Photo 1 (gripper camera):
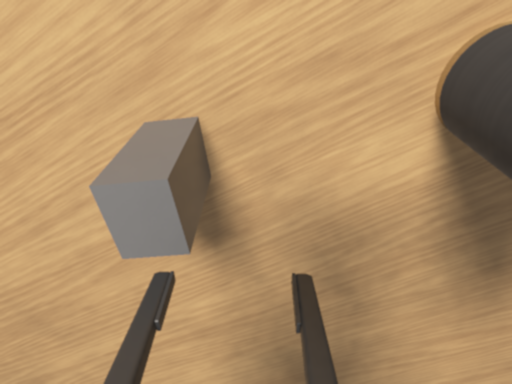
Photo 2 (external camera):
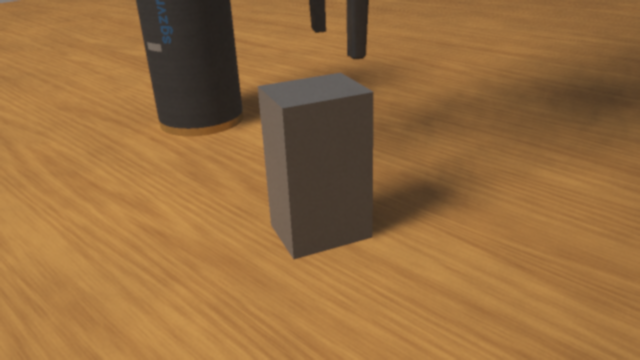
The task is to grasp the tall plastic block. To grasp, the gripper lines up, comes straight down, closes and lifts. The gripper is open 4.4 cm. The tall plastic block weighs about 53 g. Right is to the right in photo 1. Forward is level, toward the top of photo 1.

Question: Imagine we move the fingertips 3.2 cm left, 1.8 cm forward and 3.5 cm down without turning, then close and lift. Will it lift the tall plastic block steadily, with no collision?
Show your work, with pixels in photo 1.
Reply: Open fingertips: [115, 186] and [215, 187]
Their height above the table: 3.4 cm
Way in: clear.
The fingers overlap it by 2.7 cm from their tips.
Width at the pads: 2.7 cm
Once gripped, the pads press on it about 5° from head-on.
Weight: about 53 g
Center of mass: [164, 180], 0.2 cm horizontally from the middle of where it's gripped
The pads can hold that.
Answer: Yes.

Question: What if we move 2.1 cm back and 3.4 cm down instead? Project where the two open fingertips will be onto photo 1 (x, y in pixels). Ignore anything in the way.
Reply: [196, 253] and [283, 254]

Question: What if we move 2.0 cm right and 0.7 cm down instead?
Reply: [228, 263] and [340, 265]

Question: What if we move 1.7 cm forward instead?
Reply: [168, 242] and [294, 243]

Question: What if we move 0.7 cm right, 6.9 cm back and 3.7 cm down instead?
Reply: [216, 311] and [291, 312]
